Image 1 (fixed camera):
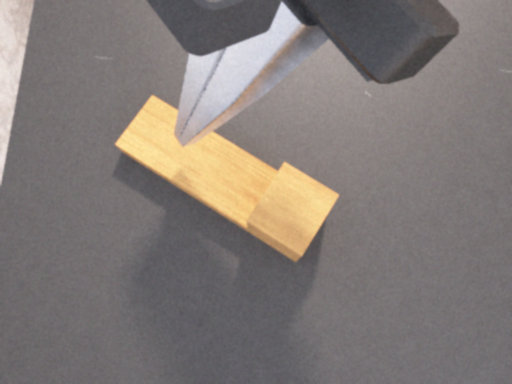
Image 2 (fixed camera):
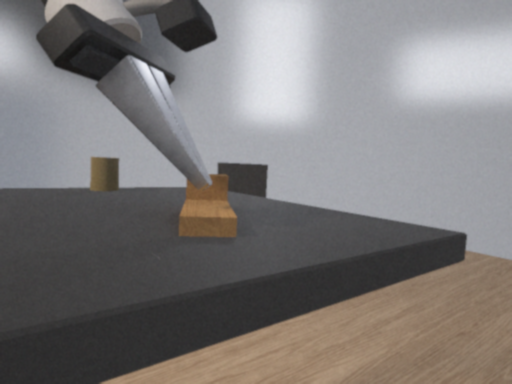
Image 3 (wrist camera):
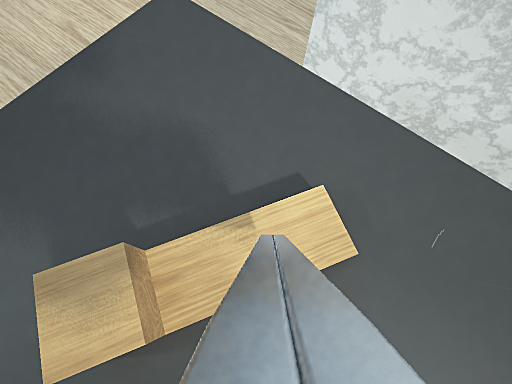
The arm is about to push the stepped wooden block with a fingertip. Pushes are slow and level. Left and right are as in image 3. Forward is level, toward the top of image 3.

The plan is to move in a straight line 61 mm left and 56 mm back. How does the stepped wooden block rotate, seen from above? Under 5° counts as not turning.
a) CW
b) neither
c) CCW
b

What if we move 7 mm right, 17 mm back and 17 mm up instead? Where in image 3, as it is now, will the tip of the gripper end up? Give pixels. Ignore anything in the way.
(292, 276)
